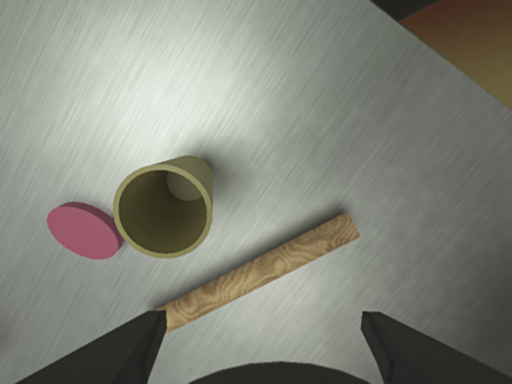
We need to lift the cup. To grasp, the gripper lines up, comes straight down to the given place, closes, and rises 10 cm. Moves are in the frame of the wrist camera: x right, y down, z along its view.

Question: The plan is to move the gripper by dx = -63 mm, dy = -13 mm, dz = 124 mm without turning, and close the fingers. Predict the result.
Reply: It slips out as the fingers close.
